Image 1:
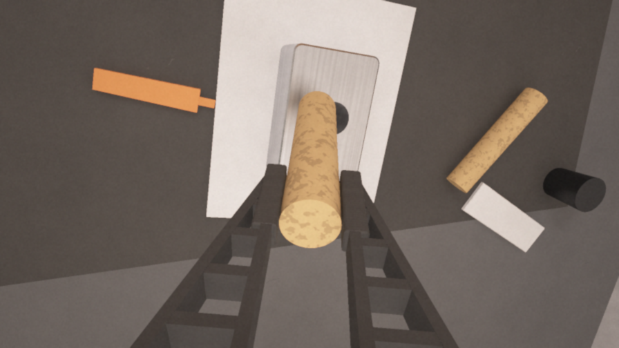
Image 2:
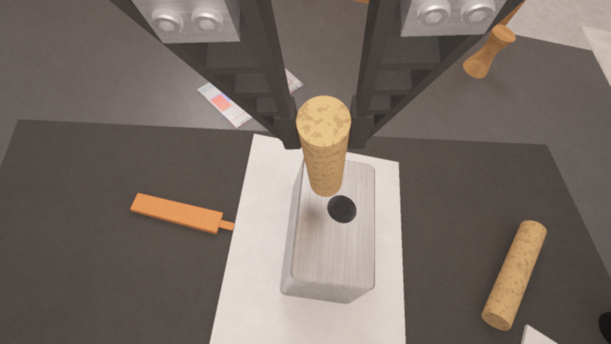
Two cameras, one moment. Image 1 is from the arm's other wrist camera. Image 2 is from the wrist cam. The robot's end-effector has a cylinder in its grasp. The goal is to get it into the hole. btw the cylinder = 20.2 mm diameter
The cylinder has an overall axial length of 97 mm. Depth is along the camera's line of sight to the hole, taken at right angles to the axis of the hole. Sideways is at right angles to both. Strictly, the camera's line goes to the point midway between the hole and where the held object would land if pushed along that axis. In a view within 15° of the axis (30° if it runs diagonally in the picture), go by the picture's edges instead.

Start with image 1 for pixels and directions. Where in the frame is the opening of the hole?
(333, 118)

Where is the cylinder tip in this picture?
(317, 108)

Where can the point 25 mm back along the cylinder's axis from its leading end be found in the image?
(315, 128)

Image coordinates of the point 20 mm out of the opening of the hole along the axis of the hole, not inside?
(343, 124)

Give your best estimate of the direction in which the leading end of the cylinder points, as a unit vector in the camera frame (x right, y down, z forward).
[0.04, -0.54, 0.84]

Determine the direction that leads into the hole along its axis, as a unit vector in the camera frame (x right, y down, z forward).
[-0.23, -0.31, 0.92]

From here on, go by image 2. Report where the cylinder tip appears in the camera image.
(325, 181)

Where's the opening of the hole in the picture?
(342, 208)

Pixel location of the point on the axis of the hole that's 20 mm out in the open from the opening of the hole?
(351, 196)

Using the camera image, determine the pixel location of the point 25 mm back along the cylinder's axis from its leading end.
(325, 170)

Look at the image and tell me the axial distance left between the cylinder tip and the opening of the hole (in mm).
20.4

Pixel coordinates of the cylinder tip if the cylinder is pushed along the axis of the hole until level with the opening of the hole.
(318, 195)

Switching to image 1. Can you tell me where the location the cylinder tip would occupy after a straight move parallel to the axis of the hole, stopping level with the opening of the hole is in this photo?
(308, 104)

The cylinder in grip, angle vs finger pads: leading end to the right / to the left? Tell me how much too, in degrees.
0°

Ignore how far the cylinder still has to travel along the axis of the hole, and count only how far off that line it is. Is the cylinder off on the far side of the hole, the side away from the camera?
No

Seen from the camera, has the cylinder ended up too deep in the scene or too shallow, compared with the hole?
Too shallow

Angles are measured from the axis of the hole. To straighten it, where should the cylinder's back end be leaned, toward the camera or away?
It should be leaned away from the camera.

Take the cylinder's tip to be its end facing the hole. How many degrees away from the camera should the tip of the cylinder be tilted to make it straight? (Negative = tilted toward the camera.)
-6°

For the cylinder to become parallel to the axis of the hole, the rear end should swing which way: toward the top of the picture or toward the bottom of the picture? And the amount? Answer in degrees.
20° up

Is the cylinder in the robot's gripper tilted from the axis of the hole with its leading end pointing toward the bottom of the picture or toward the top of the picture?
Up

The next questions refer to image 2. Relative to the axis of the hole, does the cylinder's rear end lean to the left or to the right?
Left
